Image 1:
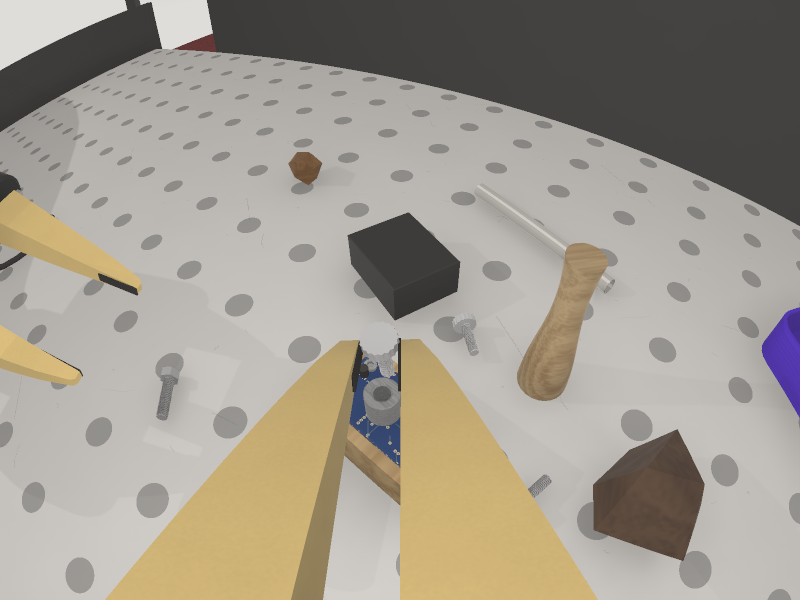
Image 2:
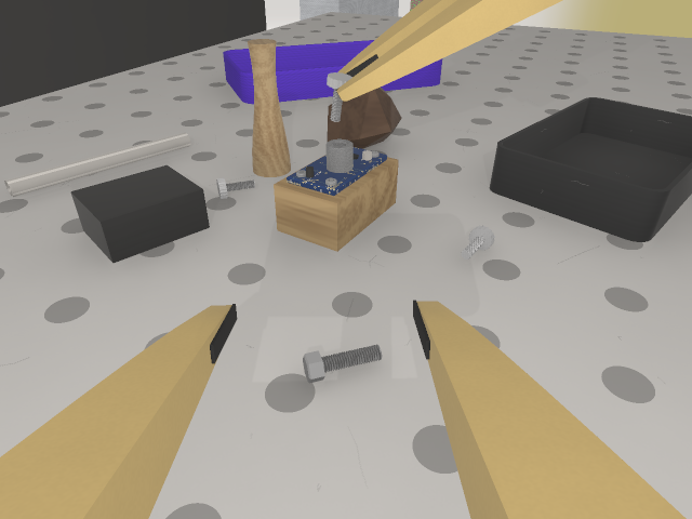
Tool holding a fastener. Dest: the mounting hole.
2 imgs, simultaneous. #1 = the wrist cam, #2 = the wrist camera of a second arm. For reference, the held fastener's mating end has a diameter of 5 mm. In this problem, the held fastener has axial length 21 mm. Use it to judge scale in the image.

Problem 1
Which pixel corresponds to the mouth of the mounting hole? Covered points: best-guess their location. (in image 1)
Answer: [381, 392]

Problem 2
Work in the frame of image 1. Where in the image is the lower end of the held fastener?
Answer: [387, 370]

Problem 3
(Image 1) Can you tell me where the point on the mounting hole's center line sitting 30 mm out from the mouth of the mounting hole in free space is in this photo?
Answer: [376, 341]

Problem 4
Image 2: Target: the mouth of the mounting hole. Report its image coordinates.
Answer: [339, 143]

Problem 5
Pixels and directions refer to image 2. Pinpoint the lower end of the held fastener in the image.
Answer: [335, 119]

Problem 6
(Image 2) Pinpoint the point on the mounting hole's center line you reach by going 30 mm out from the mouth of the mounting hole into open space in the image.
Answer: [339, 82]

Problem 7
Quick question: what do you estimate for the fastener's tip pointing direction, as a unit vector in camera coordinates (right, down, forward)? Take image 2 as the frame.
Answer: [-0.13, 0.79, 0.60]

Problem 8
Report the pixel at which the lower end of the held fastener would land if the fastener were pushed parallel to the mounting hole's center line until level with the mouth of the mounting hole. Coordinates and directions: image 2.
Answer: [335, 142]

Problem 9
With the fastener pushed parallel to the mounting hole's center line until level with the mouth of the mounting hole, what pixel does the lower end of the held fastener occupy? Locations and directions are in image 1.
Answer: [388, 388]

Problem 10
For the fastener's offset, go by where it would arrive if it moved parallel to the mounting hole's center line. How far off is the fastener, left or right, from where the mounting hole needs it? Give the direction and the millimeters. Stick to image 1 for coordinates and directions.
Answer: 2.6 mm right

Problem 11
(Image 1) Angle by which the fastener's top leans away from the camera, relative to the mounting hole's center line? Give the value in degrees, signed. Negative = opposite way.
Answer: -6

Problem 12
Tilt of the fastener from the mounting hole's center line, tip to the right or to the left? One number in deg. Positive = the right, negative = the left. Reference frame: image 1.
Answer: 5

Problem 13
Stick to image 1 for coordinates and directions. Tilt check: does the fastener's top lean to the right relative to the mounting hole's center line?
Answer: No

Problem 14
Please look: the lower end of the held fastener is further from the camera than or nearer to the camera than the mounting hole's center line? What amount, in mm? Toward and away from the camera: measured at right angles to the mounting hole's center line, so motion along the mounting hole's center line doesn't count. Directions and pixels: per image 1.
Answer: 1.5 mm further

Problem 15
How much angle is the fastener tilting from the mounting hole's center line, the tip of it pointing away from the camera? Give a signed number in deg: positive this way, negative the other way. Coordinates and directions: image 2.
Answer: 4
